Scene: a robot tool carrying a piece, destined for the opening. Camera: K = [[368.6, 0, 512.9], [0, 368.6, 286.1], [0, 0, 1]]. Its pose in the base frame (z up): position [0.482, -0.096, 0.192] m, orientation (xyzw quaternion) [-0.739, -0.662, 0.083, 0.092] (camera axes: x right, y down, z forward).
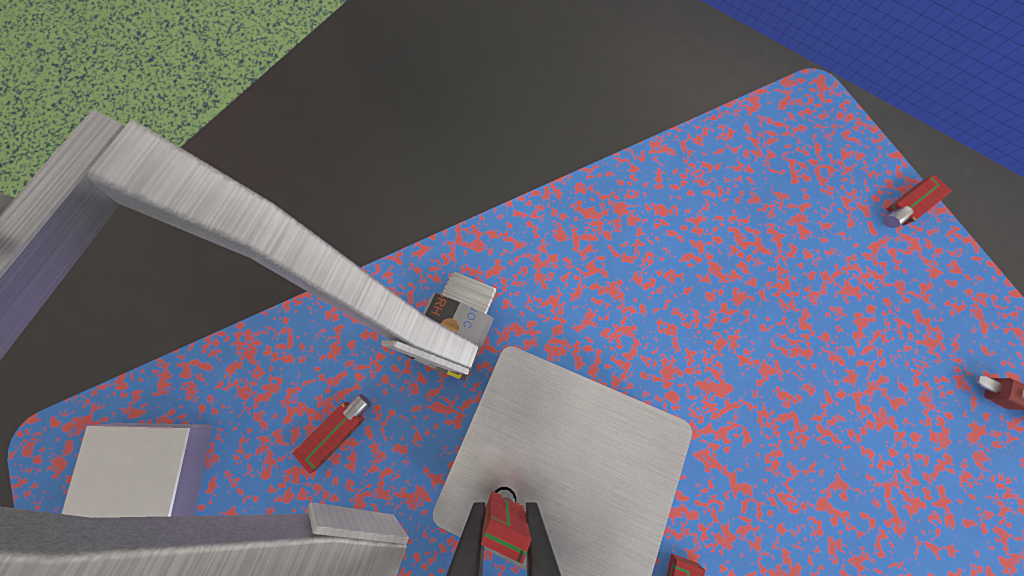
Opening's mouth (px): (504, 500)
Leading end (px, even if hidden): (504, 501)
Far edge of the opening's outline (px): (503, 513)
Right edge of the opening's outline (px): (515, 501)
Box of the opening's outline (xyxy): [492, 487, 515, 513]
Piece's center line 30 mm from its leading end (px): (505, 530)
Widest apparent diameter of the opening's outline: 26 px
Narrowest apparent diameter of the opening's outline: 23 px
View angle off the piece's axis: 15 degrees
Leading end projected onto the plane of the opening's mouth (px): (504, 501)
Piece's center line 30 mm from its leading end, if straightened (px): (501, 533)
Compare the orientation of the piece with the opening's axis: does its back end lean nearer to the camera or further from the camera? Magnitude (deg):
Nearer, 1 degree
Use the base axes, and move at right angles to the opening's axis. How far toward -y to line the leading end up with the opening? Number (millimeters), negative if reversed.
0.0
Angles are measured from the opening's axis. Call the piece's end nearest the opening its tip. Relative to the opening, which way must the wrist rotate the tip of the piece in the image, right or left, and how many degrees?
Right, 2 degrees
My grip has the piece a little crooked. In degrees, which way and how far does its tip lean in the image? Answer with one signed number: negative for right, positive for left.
2°
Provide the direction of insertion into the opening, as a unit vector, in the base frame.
[0.00, 0.00, -1.00]
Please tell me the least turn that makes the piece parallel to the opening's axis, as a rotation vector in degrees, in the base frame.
[2, 1, 0]
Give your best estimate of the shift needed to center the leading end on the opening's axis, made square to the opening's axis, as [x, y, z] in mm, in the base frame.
[-0.3, 0.0, 0.0]
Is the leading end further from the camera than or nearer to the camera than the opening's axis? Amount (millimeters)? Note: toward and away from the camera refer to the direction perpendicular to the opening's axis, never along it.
Further, 0.3 mm
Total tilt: 3 degrees
